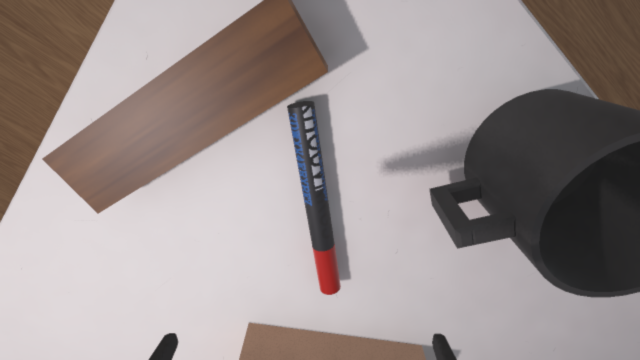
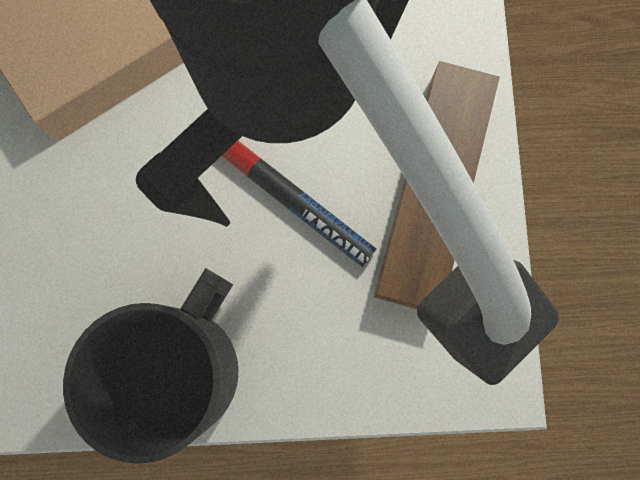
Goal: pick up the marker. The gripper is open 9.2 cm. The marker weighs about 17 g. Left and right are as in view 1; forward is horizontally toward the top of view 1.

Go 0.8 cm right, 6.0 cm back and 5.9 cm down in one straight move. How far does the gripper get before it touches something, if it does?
All the way
